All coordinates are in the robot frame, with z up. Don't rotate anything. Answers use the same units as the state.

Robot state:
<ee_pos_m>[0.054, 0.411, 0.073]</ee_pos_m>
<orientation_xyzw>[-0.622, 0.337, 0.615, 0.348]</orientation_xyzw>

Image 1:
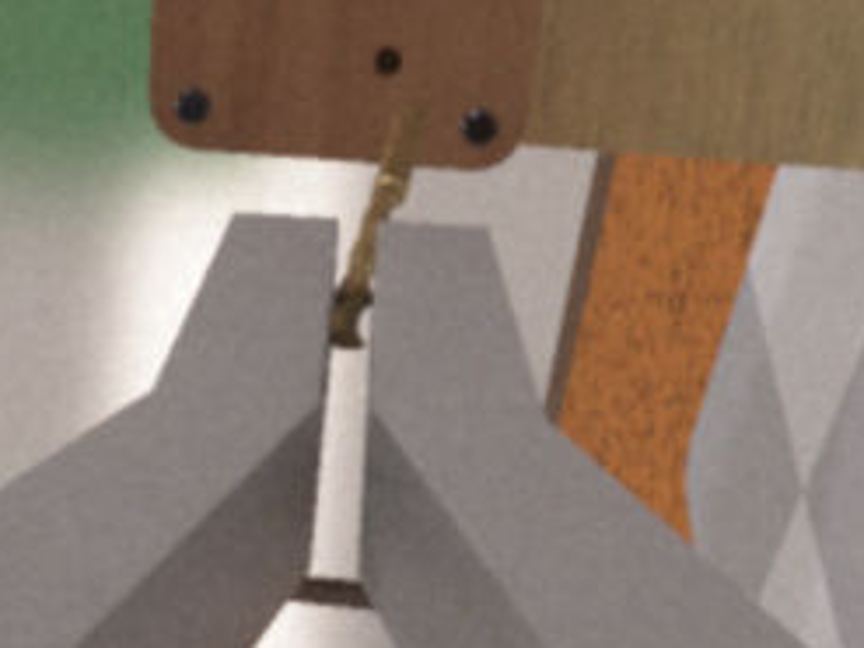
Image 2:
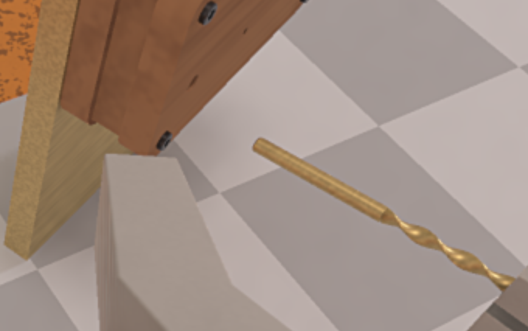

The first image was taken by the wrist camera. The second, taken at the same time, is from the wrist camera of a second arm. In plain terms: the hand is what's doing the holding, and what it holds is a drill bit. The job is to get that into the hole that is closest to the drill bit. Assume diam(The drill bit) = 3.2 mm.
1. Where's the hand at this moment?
[0.054, 0.411, 0.073]
